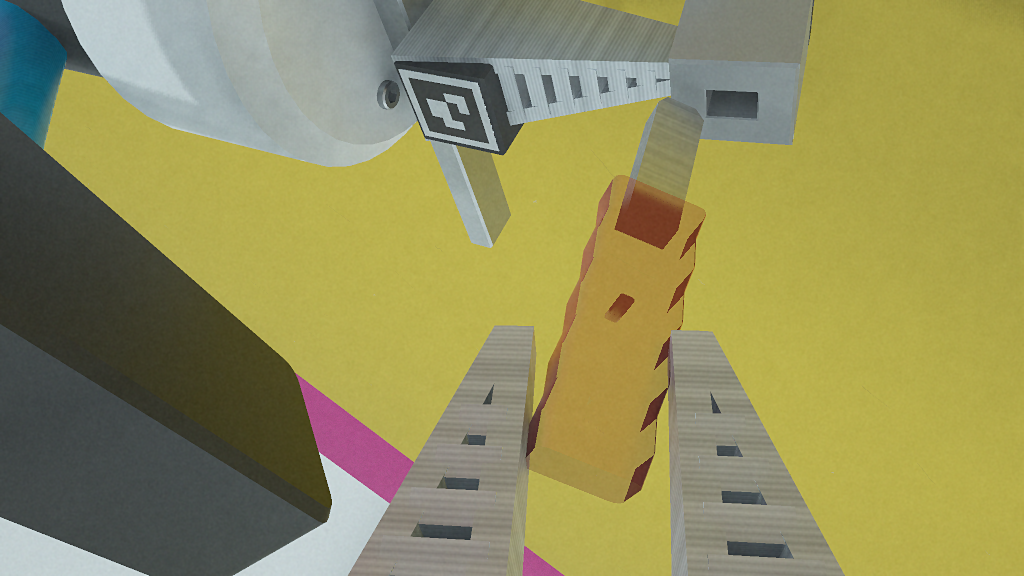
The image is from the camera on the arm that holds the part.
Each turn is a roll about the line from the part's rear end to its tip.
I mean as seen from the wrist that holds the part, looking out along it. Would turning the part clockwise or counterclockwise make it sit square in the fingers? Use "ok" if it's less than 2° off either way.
Counterclockwise
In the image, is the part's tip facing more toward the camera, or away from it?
Away
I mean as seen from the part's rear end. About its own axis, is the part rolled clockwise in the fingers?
Yes
